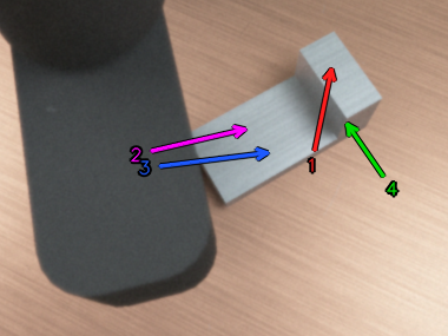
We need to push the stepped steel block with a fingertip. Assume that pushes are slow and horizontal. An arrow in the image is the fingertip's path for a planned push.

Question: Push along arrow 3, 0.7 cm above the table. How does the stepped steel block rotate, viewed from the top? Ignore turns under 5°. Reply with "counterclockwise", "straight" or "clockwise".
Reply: counterclockwise
